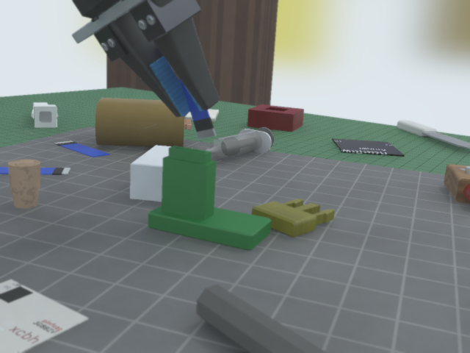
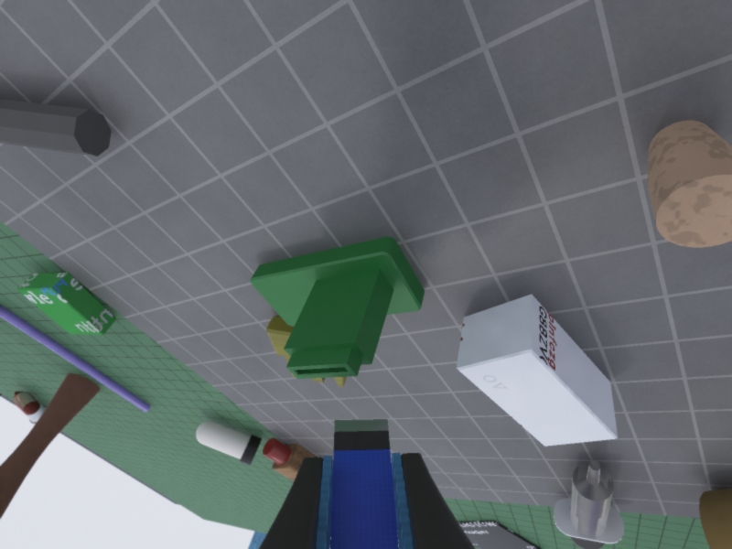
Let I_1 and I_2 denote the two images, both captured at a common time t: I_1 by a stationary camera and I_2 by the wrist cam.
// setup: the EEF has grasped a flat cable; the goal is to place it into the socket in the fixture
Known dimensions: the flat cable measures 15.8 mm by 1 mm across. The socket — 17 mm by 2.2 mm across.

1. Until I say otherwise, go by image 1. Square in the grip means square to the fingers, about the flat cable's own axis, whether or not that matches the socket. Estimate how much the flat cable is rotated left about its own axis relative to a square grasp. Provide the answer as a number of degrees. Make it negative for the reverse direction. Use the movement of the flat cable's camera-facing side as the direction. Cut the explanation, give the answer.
2

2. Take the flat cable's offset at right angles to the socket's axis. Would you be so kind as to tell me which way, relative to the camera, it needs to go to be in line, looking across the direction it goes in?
Toward the camera

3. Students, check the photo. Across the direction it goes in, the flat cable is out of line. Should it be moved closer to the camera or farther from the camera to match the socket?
Closer

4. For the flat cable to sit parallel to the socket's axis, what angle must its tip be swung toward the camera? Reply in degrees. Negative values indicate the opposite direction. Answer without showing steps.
-6

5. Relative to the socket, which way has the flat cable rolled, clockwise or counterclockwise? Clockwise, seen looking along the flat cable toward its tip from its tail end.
clockwise

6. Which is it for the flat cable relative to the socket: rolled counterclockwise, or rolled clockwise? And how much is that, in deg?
28° clockwise

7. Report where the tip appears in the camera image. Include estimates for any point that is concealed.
(207, 137)

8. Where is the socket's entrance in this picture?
(190, 149)

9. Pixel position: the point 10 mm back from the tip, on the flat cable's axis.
(201, 119)

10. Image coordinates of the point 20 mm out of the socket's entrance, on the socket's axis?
(191, 109)

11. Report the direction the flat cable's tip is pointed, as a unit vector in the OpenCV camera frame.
[0.30, 0.94, 0.15]

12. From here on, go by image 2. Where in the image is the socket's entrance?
(320, 371)

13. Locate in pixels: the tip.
(361, 420)

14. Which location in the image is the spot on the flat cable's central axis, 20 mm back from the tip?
(362, 485)

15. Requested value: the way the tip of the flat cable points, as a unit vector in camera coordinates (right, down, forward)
[-0.05, -0.54, 0.84]

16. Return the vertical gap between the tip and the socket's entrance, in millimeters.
2

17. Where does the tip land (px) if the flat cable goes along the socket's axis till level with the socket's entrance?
(363, 412)

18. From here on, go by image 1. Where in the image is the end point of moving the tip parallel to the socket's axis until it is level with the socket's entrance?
(207, 141)

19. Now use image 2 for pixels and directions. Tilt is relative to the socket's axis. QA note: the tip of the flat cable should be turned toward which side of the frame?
Right
